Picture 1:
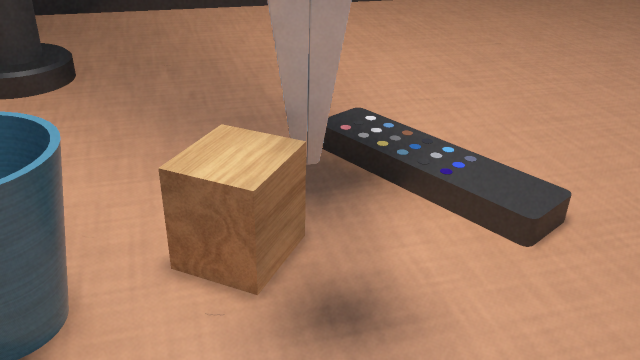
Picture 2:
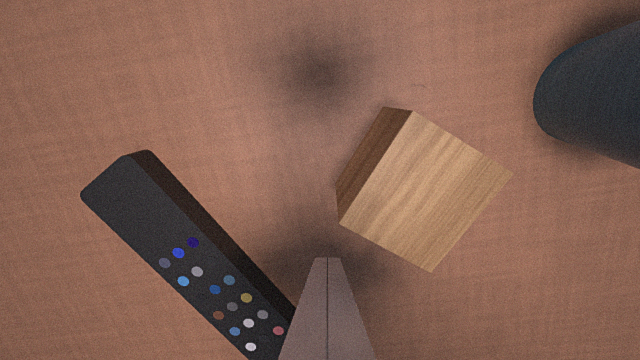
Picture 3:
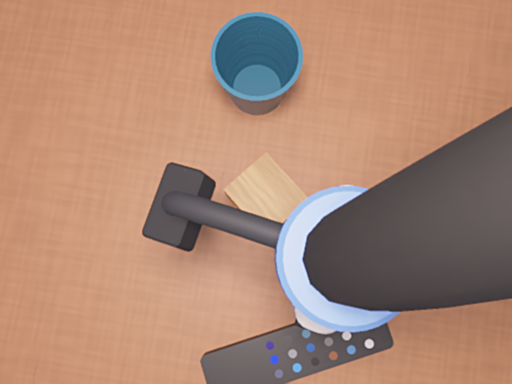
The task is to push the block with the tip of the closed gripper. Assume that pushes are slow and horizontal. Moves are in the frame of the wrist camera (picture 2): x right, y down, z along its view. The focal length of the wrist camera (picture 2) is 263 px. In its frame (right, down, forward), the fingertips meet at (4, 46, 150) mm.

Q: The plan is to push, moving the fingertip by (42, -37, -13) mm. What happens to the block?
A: It slides, and turns counterclockwise by about 30° (seen from above).

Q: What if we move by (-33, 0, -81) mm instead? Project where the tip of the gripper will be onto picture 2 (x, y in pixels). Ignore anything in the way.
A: (211, 357)

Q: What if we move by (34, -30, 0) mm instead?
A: (387, 209)

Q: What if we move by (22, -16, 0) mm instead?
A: (365, 232)

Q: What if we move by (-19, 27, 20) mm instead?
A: (296, 294)
